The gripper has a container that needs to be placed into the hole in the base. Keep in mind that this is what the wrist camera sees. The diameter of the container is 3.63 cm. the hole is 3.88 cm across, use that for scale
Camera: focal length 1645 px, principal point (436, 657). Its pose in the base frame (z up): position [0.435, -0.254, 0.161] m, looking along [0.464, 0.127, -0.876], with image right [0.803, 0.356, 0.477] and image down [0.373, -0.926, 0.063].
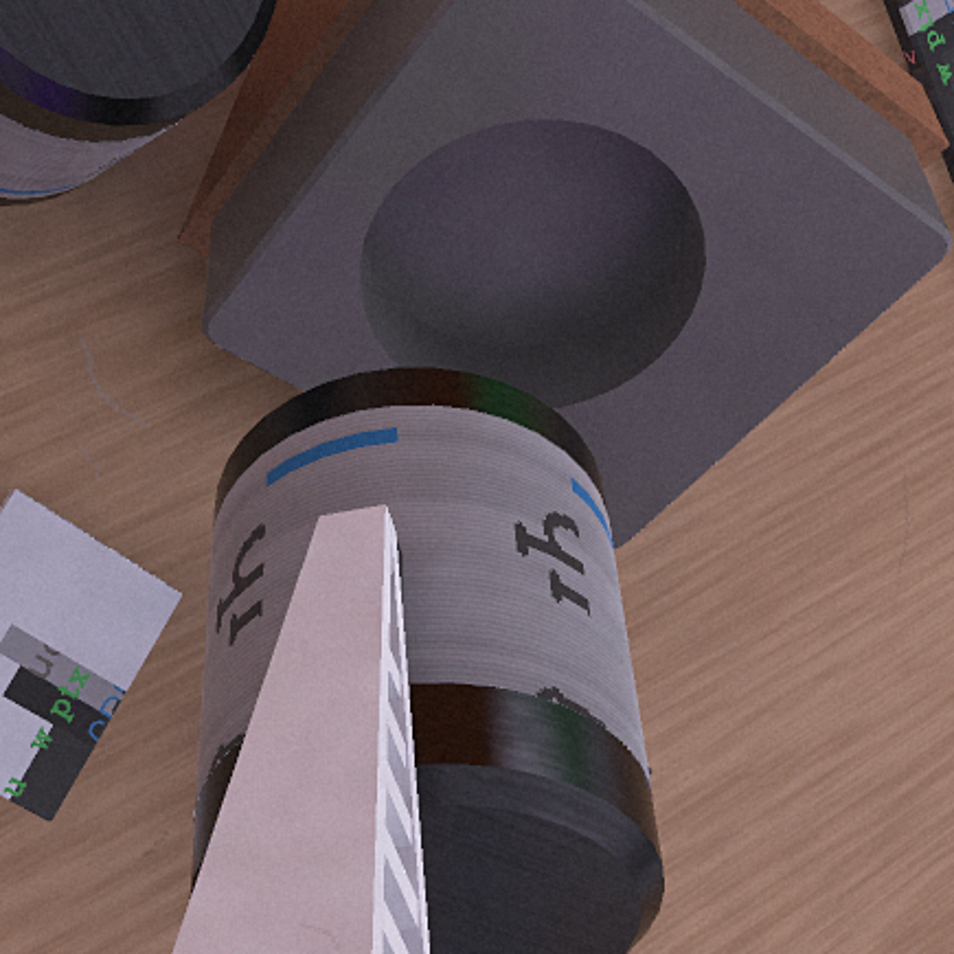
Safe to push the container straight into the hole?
No. Shift the container 14.5 mm to the right and 4.5 mm away from the viewer. Then push it straight in.
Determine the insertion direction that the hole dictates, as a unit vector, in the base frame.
[0.00, 0.76, -0.65]
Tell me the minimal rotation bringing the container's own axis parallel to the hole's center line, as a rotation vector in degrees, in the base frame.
[-1, -1, -1]
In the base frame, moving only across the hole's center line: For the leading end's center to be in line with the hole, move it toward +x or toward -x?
+x
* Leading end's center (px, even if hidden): (409, 504)
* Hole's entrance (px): (532, 276)
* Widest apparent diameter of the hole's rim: 348 px
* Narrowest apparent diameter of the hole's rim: 287 px
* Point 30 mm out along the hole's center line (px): (555, 454)
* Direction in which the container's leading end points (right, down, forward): [-0.04, -0.76, 0.65]
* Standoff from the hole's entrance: 40.2 mm
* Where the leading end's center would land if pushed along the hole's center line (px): (399, 255)
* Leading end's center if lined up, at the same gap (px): (565, 525)
